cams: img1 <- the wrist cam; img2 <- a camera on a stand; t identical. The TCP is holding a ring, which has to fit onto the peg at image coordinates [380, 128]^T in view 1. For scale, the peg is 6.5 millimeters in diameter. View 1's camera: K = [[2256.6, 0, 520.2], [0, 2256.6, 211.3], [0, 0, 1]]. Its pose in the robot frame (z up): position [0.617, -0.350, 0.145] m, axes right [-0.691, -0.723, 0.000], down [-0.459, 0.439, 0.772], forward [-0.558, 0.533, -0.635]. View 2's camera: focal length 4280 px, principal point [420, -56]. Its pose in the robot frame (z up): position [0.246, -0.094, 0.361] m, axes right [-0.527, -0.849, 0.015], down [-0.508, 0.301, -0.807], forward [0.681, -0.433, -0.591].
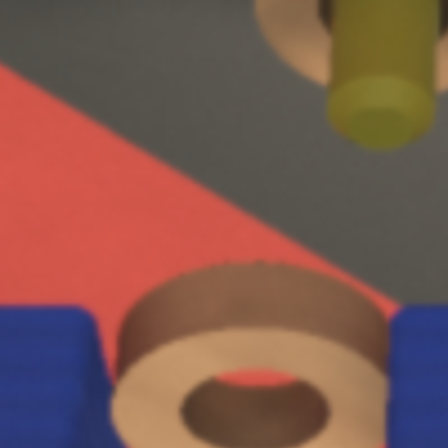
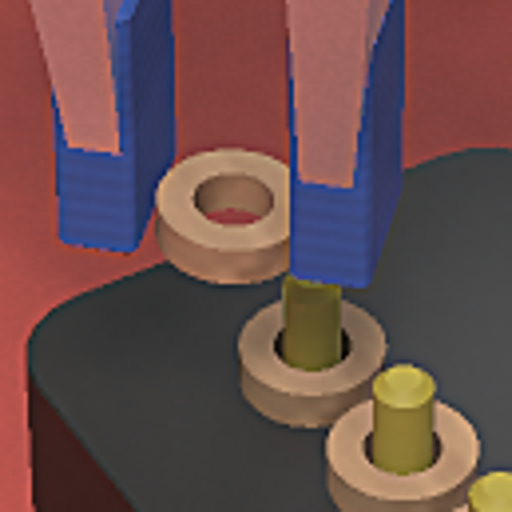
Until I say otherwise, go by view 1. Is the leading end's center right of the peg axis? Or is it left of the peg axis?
left
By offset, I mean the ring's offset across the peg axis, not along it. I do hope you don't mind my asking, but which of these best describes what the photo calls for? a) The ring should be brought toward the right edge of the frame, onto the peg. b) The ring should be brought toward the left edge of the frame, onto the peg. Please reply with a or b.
a
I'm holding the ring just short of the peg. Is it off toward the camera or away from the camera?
It's off away from the camera.
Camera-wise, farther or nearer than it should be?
Farther
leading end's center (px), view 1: [257, 343]
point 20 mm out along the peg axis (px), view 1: [365, 408]
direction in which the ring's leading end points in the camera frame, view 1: [-0.05, -0.77, 0.64]
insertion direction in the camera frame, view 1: [0.00, -0.77, 0.64]
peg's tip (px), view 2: [312, 276]
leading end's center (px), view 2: [231, 235]
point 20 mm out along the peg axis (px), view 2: [312, 131]
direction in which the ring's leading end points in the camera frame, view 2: [-0.07, 0.80, 0.60]
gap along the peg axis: 10.4 mm
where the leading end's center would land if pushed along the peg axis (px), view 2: [232, 309]
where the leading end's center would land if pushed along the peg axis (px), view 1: [269, 206]
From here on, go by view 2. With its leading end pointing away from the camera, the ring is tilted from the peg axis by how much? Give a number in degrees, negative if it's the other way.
1
